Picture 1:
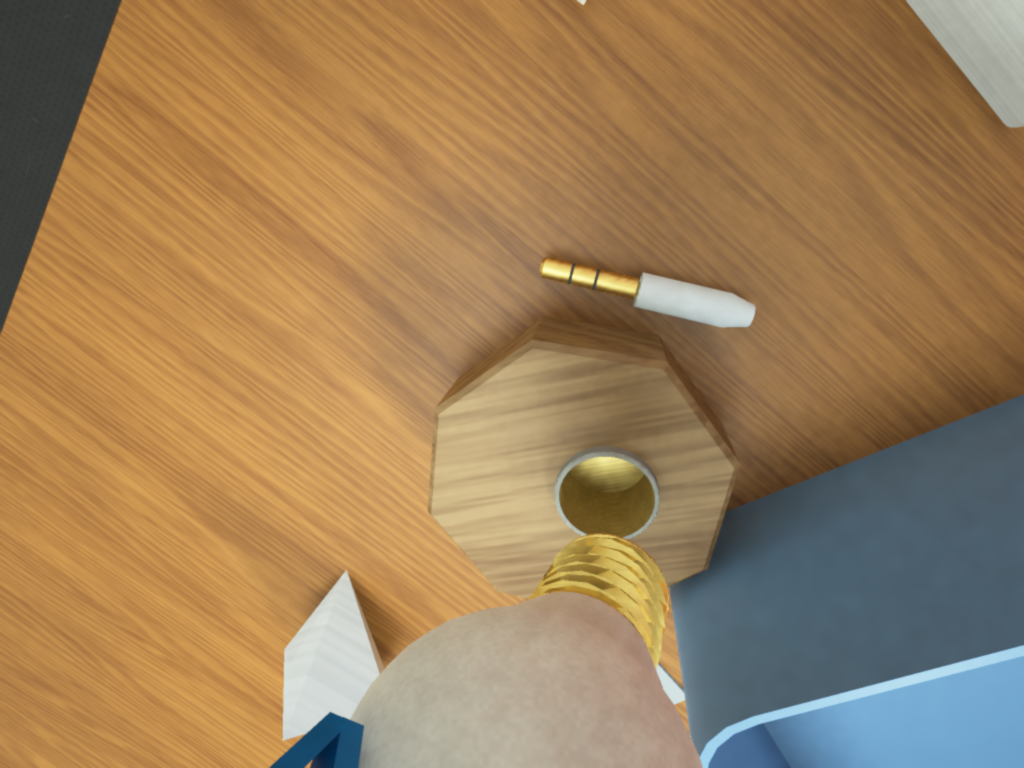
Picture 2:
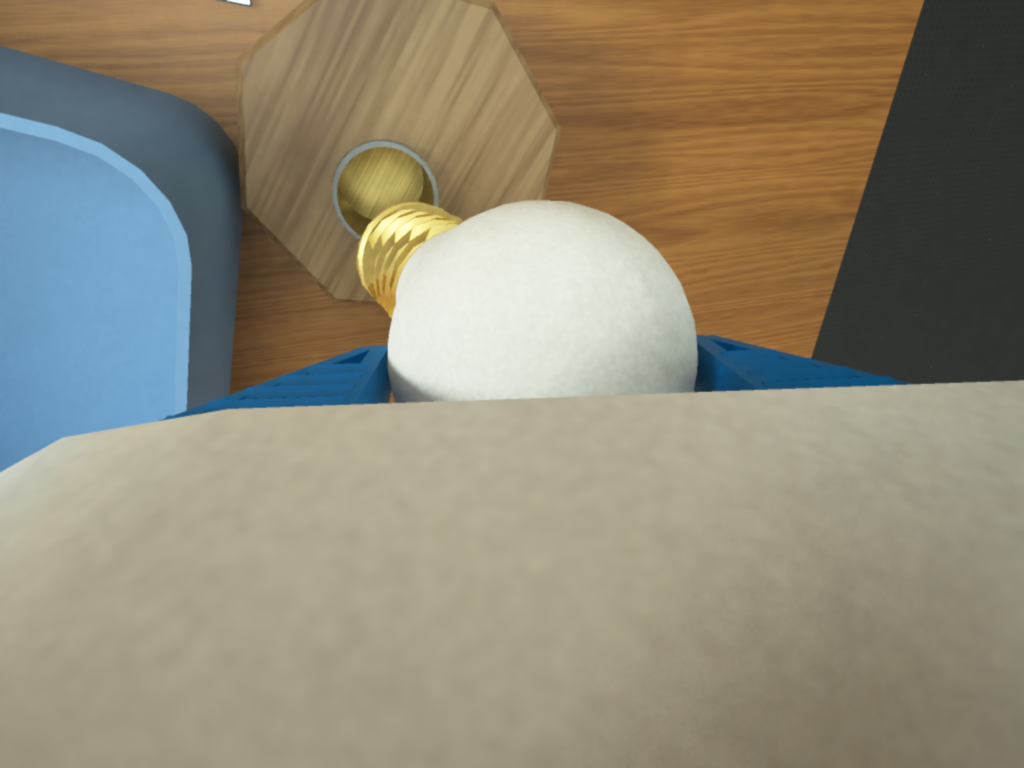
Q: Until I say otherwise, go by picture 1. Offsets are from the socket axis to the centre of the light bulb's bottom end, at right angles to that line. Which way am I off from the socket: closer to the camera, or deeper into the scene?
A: Closer to the camera.

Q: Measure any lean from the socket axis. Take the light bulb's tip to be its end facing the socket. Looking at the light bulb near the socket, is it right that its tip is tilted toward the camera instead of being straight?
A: No

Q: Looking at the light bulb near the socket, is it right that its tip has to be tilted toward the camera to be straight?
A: Yes

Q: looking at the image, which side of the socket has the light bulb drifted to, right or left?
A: right

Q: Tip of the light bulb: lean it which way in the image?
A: Left
